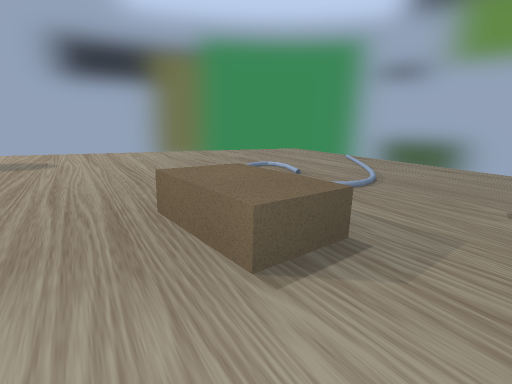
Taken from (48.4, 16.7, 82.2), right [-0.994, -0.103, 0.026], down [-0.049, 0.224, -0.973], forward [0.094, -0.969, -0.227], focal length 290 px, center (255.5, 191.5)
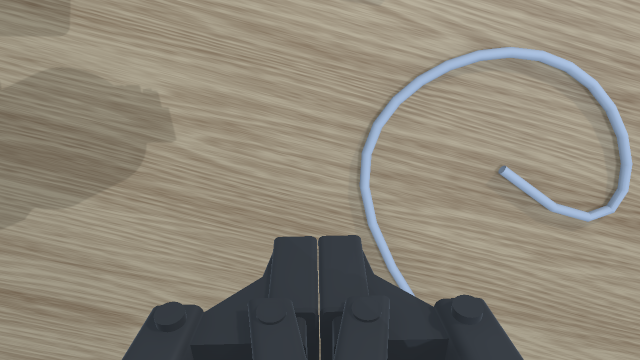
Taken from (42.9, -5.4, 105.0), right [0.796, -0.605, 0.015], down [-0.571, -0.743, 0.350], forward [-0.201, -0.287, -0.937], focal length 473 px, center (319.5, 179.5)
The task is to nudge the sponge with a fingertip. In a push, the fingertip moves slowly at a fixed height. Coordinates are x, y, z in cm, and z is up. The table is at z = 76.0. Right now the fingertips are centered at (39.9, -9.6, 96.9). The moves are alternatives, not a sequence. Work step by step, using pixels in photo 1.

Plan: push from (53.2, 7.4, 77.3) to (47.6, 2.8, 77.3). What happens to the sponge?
Center of mass: (243, 200)
Path: (147, 256) to (297, 224)
Looking along the push, its line passes 4.7 cm right of the center of mass.
Pushing on the right turns it counterclockwise.
Answer: It slides, and turns counterclockwise by about 35° (seen from above).

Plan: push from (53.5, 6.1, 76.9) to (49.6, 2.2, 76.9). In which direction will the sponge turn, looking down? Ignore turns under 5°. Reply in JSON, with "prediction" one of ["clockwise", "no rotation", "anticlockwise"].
Center of mass: (243, 200)
Path: (154, 251) to (258, 225)
Looking along the push, its line passes 2.8 cm right of the center of mass.
Pushing on the right turns it counterclockwise.
Answer: {"prediction": "anticlockwise"}

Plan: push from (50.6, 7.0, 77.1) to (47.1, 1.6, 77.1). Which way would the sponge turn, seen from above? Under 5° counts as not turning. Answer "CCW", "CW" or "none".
Center of mass: (243, 200)
Path: (218, 261) to (305, 220)
Looking along the push, its line passes 4.3 cm right of the center of mass.
Pushing on the right turns it counterclockwise.
Answer: CCW

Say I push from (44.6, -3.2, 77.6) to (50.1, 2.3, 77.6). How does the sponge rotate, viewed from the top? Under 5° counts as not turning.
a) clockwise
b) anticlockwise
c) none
Center of mass: (243, 200)
Path: (337, 194) to (248, 213)
Looking along the push, its line passes 2.5 cm left of the center of mass.
Pushing on the left turns it clockwise.
Answer: a

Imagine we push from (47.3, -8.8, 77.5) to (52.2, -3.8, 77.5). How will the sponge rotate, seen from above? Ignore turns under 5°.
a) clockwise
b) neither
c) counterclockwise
Center of mass: (243, 200)
Path: (295, 179) to (231, 189)
Looking along the push, its line passes 3.2 cm right of the center of mass.
Pushing on the right turns it counterclockwise.
Answer: c
